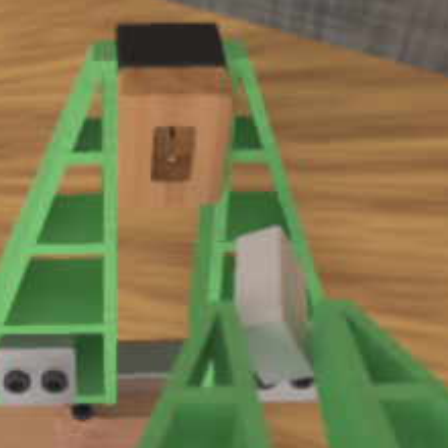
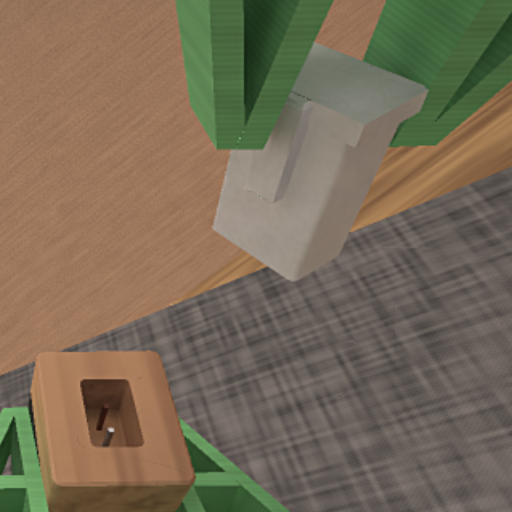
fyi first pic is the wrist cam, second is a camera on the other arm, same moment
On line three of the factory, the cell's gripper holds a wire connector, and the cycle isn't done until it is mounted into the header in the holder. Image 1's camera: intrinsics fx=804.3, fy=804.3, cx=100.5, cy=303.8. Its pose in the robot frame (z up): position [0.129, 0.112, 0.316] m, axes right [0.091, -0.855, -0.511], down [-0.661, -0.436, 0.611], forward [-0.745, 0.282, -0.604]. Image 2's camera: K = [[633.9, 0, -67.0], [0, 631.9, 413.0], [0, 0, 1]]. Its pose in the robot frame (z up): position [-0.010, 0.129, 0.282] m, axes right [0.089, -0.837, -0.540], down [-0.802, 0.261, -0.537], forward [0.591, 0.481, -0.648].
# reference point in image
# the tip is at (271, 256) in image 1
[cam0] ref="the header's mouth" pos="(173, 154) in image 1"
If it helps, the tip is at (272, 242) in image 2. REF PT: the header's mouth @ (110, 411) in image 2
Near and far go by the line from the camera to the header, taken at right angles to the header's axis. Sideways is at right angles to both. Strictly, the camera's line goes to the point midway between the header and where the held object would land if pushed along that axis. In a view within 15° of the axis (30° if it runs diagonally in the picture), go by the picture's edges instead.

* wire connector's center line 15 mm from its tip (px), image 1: (272, 336)
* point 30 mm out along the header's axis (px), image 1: (188, 283)
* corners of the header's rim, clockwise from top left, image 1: (153, 126), (197, 125), (191, 181), (150, 182)
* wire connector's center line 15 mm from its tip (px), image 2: (318, 109)
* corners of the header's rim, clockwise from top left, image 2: (79, 379), (128, 378), (145, 446), (91, 447)
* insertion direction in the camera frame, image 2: [0.02, 0.59, 0.80]
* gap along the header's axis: 27.0 mm
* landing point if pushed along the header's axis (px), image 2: (193, 396)
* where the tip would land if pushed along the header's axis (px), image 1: (246, 142)
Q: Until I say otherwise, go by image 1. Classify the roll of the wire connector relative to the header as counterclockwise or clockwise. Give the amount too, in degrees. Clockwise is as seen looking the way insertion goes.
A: counterclockwise, 29 degrees
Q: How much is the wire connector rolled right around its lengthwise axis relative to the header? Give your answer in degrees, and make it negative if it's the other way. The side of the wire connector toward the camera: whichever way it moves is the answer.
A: -29
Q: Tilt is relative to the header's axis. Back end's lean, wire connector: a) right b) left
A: b
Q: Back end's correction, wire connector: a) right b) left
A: a
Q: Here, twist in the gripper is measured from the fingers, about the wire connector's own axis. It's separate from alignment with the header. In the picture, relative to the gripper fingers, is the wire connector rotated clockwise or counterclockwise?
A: It's rotated counterclockwise.
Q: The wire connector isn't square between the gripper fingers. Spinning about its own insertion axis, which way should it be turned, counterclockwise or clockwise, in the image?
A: clockwise
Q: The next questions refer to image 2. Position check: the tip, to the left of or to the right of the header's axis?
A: right
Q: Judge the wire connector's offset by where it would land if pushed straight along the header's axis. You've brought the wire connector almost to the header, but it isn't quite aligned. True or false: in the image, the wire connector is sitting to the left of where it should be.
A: False
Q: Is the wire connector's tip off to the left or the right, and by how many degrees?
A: The right, 7°
